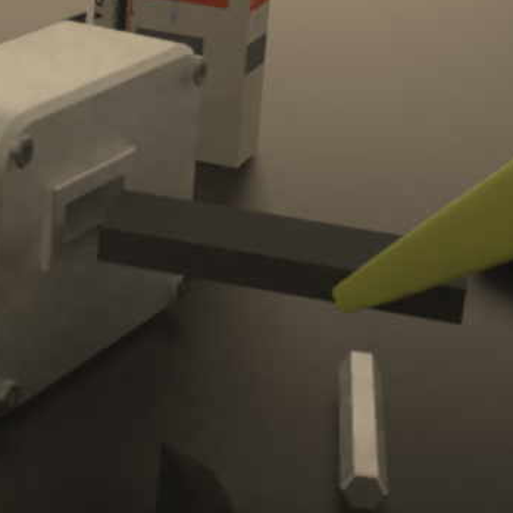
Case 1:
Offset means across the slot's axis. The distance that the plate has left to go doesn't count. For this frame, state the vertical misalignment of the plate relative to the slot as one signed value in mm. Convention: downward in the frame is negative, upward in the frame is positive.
-2 mm
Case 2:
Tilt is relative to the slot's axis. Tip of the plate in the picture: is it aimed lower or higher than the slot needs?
lower
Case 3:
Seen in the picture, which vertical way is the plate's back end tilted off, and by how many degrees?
Up, 5.2°
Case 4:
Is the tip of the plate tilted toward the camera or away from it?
toward
